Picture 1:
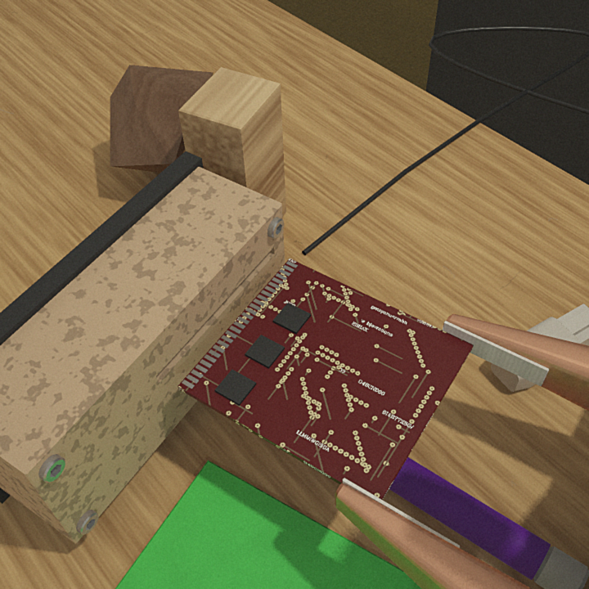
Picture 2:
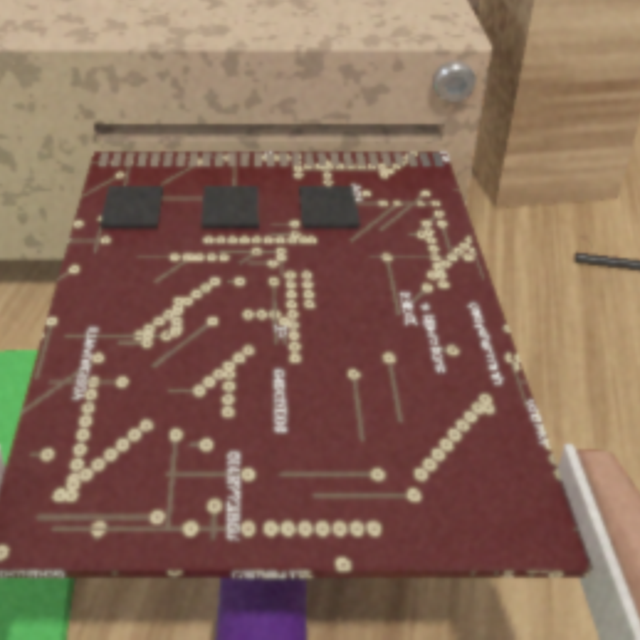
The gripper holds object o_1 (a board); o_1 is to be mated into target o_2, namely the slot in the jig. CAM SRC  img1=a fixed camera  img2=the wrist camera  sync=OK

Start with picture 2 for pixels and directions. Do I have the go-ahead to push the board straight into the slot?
Yes. It's lined up and straight, so guide it straight in.

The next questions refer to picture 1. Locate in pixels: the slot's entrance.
(219, 310)

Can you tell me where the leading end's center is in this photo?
(237, 319)

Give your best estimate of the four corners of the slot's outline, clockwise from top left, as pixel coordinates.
(274, 246), (274, 254), (158, 383), (156, 376)

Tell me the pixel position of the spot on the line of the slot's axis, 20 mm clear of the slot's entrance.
(274, 339)

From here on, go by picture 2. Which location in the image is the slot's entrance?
(268, 132)

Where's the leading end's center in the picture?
(269, 154)

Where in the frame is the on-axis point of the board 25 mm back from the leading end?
(273, 269)

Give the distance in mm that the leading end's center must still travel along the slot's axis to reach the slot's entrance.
6.5 mm

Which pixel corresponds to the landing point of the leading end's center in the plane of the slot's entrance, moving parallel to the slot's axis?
(269, 130)

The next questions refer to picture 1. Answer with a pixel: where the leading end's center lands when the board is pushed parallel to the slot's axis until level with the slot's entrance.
(219, 309)
